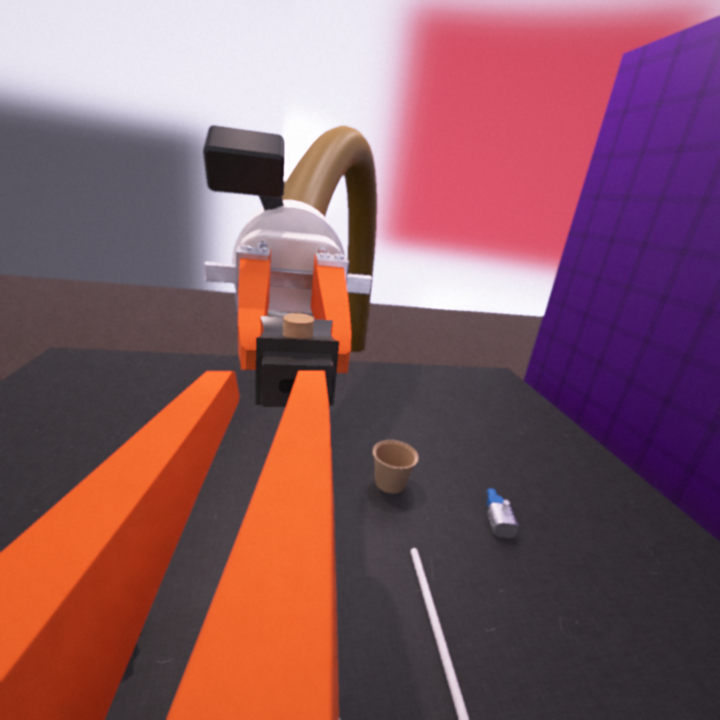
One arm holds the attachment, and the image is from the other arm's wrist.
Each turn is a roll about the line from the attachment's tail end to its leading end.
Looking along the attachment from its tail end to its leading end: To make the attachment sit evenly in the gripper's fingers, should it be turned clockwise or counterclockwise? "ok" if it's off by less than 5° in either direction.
ok
